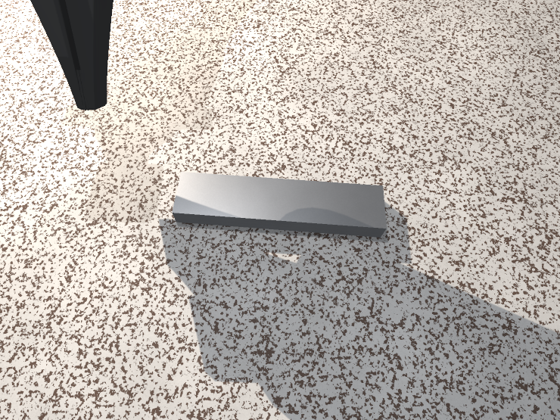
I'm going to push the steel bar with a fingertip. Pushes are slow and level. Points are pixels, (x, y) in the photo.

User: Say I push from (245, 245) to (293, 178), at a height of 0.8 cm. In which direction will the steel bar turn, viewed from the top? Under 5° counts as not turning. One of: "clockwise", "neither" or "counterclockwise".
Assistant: clockwise
